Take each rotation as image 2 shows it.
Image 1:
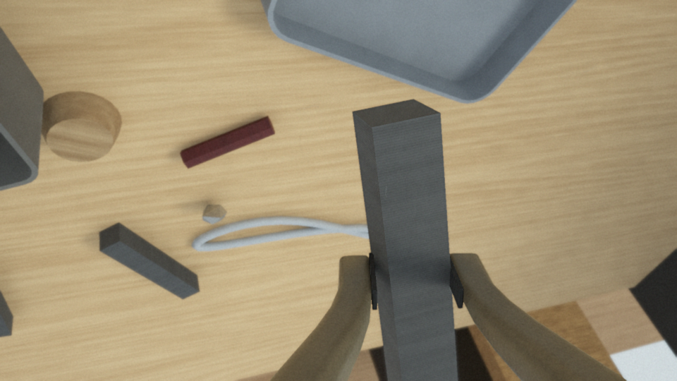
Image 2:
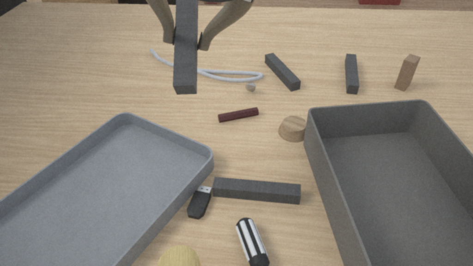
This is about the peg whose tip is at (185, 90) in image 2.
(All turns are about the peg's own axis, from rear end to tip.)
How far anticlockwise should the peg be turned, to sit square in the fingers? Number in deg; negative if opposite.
-15
